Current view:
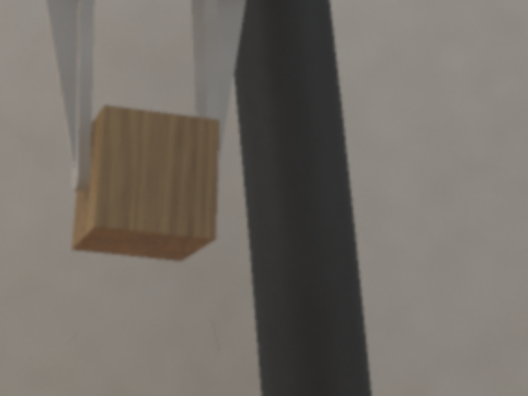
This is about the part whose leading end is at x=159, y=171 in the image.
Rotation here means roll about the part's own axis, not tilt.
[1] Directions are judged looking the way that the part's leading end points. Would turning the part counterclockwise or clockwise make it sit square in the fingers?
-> Clockwise
